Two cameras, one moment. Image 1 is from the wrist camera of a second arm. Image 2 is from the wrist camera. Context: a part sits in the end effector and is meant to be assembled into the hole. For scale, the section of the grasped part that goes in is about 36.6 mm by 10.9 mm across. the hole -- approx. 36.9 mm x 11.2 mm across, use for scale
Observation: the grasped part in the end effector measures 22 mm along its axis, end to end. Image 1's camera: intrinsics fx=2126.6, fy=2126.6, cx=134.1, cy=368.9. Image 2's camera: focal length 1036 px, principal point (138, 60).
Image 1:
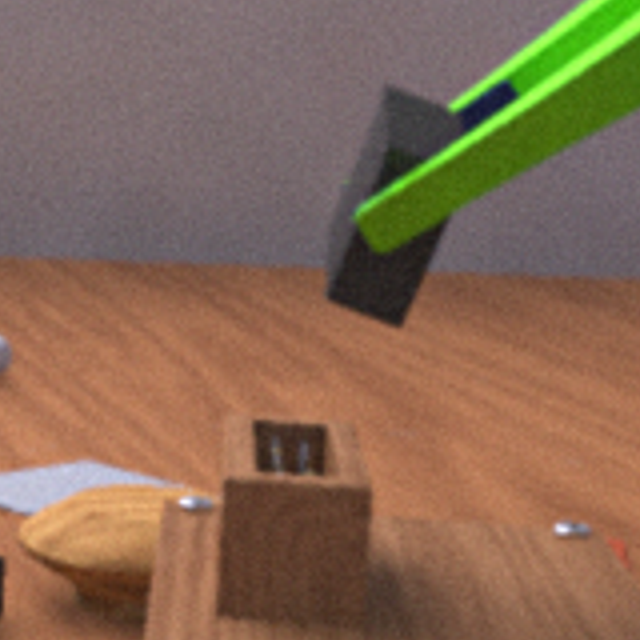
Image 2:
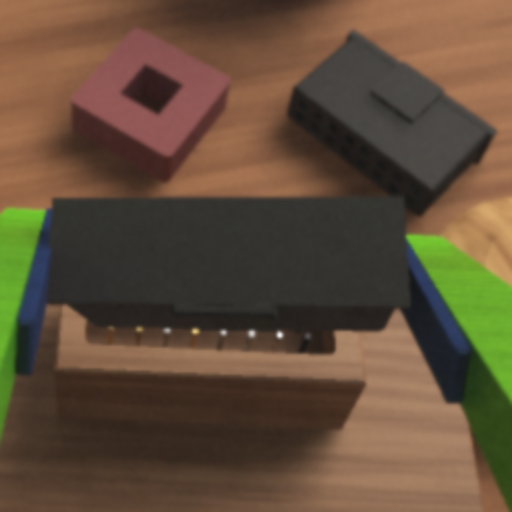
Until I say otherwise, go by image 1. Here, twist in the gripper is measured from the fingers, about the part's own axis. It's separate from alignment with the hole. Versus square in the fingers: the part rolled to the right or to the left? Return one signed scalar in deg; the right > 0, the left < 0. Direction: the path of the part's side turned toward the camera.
2
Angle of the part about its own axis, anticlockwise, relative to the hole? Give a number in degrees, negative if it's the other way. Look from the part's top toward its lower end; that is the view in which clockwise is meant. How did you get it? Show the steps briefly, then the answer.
Across its lower end, its midline runs from (325, 261) to (399, 290)
Matched to the hole, that would run from (325, 261) to (399, 289)
So it's rolled about 1° clockwise
Final answer: -1
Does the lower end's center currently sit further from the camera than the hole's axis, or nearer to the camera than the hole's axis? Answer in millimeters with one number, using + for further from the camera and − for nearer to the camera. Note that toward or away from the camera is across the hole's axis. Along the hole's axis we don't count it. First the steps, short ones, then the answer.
Image 1: lower end at (362, 275), hole at (293, 447)
Image 2: lower end at (236, 285), hole at (210, 313)
Let g be the gap along the axis, d the offset away from image 1's camera, and s the offset to the right in image 1
s ≈ 7.6 mm
In image 1 it looks 24.2 mm out along the axis: 0.98 g + 0.2 d = 24.2
In image 2 it looks 2.4 mm across the axis (right is positive): 0.99 d + 0.15 s = 2.4
Solving: g = 24.4 mm, d = 1.3 mm
Final answer: 1.3
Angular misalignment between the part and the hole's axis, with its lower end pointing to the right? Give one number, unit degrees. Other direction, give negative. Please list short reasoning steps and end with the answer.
Lower end at (362, 275)
20 mm back along its center line: (419, 143)
If it were straight, that would be at (374, 130)
The difference has a component of 45.8 px to the right
At about 7.45 px/mm, that's 45.8 / 7.45 = 6.1 mm
Its top leans asin(6.1 / 20) = 18° that way, so its lower end points to the left
Final answer: -18
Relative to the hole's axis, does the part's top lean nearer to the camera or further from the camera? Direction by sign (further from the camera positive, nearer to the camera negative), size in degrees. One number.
-10
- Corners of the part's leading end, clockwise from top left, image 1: (327, 226), (397, 253), (401, 331), (323, 301)
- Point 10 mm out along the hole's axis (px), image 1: (299, 376)
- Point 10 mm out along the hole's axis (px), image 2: (217, 282)
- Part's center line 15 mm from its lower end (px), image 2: (228, 262)
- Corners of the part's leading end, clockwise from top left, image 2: (95, 241), (382, 242), (386, 332), (91, 327)
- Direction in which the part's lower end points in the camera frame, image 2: [0.15, 0.37, 0.92]
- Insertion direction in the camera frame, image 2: [-0.04, 0.63, 0.78]
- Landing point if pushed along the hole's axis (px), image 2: (216, 363)
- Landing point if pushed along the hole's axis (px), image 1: (348, 449)
